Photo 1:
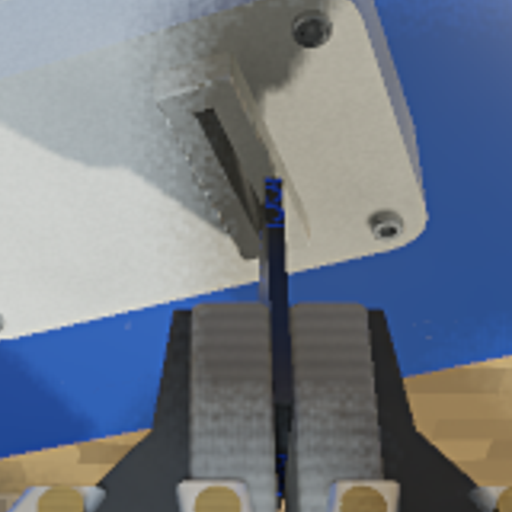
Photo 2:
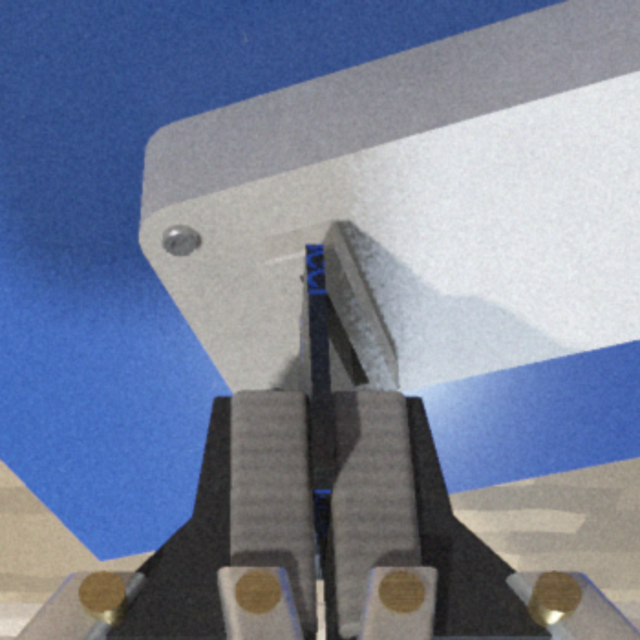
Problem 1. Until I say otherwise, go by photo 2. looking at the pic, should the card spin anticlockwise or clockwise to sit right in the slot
anticlockwise
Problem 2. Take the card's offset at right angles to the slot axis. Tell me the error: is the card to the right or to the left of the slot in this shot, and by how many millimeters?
To the left, 3.3 millimeters
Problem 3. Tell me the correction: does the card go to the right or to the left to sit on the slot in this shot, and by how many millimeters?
To the right, 3.3 millimeters
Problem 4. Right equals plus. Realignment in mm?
3.3 mm
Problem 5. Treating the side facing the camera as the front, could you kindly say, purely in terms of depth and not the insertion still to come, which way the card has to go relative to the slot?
Toward the back
